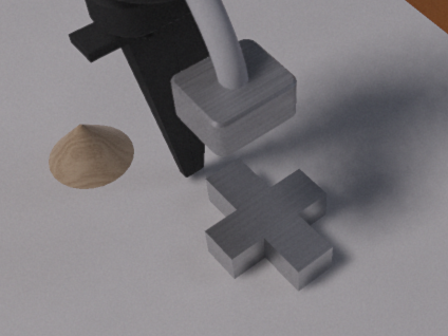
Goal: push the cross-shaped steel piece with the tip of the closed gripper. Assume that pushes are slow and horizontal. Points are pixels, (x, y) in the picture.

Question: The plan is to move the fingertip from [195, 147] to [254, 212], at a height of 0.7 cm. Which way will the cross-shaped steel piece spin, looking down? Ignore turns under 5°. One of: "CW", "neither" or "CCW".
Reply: neither
